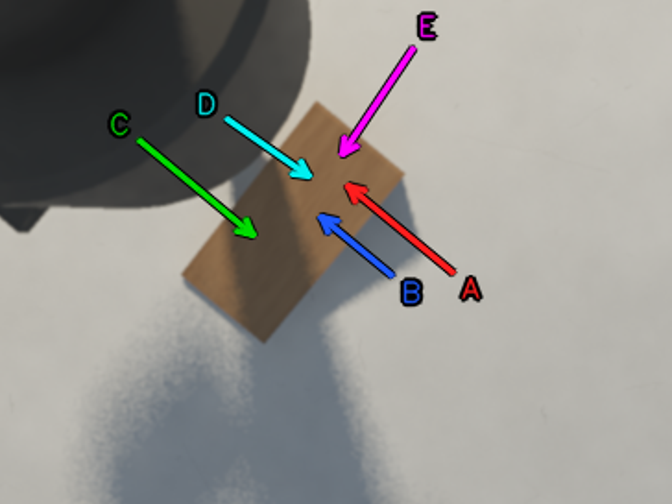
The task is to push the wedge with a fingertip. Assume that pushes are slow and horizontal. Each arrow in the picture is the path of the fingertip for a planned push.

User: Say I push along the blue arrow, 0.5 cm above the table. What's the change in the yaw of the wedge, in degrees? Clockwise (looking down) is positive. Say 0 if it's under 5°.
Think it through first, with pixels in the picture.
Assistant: The push goes from (391, 275) to (321, 217).
In the picture, it goes mostly left.
The center of mass is at (308, 204).
The push's line passes through the center of mass.
Pushing left, through the center of mass, slides it with almost no turn.
Answer: 0
